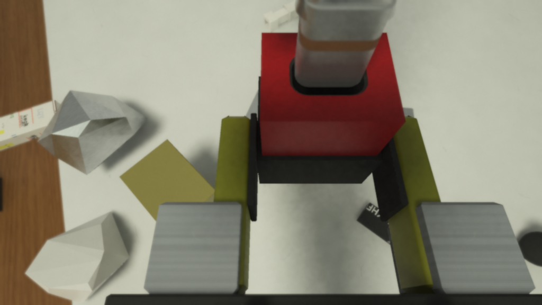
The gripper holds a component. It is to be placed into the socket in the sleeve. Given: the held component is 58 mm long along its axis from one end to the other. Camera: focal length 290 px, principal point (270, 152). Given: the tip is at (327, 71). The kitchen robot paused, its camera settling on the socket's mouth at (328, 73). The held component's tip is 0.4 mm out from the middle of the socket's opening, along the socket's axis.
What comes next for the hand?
It's lined up and straight, so guide it straight in.
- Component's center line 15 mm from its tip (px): (341, 17)
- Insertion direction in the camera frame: [0.00, 0.40, 0.92]
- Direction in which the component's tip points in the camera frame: [0.00, 0.40, 0.92]
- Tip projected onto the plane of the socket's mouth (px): (326, 72)
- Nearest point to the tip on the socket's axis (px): (328, 72)
